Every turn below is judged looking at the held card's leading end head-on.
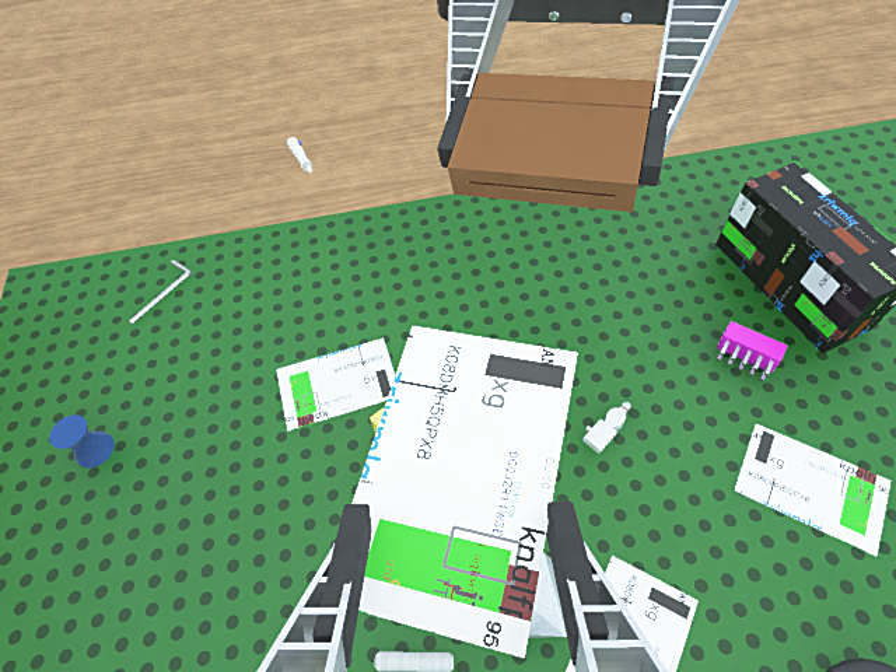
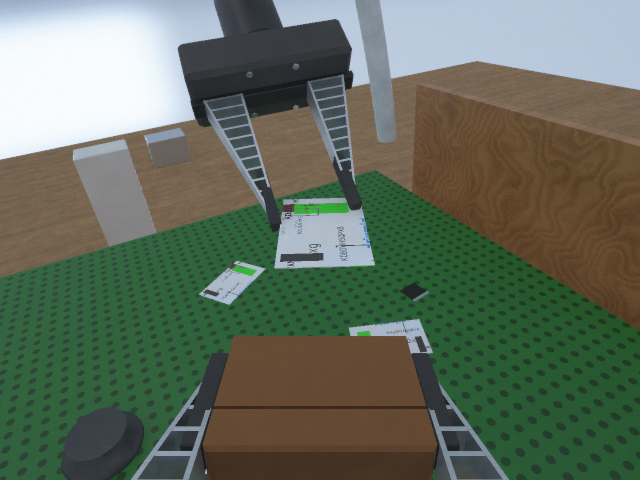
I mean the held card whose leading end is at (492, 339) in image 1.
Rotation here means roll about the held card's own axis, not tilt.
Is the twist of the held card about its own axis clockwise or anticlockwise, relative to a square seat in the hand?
clockwise
